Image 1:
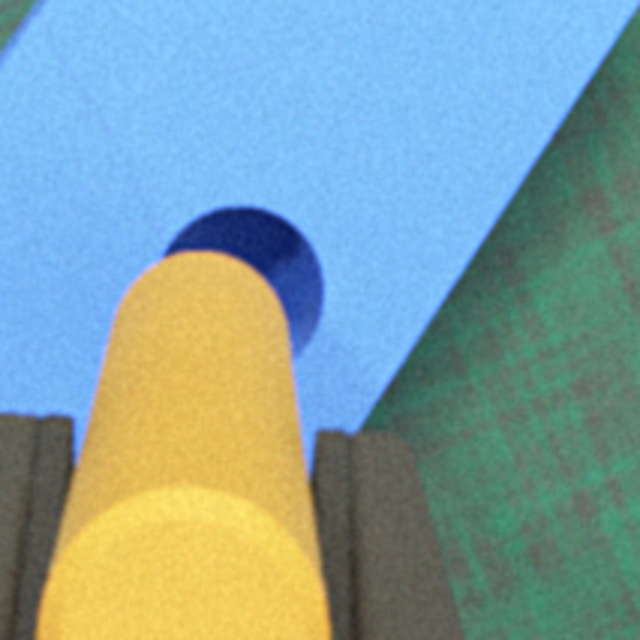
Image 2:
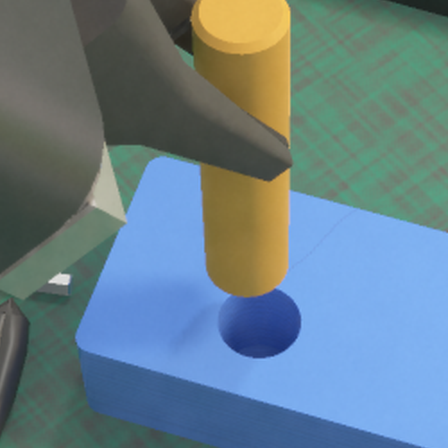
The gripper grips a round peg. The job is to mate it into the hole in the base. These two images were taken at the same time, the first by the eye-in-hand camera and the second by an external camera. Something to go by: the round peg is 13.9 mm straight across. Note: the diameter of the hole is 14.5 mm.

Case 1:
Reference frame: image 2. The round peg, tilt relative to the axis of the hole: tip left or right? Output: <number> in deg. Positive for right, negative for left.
0
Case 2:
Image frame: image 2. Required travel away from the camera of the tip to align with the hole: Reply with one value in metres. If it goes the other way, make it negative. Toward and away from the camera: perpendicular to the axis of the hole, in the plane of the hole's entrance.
-0.0037
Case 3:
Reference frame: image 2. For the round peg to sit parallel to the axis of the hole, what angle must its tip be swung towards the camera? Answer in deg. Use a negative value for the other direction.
-4
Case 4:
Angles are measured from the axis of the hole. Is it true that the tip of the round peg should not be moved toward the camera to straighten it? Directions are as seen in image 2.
Yes
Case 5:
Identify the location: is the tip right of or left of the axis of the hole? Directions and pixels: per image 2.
left
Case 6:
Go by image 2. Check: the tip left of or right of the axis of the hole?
left
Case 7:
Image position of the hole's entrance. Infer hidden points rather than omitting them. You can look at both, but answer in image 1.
(239, 293)
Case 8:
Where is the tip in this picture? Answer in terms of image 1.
(199, 340)
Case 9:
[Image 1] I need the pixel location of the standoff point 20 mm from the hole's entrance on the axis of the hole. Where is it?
(260, 355)
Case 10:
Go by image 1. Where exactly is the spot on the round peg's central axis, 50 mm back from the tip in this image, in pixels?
(187, 567)
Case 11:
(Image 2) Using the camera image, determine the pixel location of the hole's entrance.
(259, 321)
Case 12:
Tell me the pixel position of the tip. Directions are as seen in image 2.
(247, 266)
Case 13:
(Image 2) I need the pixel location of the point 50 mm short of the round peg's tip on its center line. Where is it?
(242, 63)
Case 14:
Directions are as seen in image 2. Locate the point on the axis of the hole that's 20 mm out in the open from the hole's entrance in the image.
(259, 260)
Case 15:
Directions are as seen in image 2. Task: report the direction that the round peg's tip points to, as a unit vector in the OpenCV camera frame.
[-0.01, 0.52, 0.85]
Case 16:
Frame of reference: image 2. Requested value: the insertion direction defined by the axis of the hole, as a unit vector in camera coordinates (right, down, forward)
[-0.02, 0.45, 0.89]
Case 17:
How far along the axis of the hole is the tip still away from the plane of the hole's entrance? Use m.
0.0121 m
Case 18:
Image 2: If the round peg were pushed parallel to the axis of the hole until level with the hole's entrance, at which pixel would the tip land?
(247, 303)
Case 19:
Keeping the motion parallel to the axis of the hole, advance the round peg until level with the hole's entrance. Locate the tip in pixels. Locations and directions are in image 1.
(190, 304)
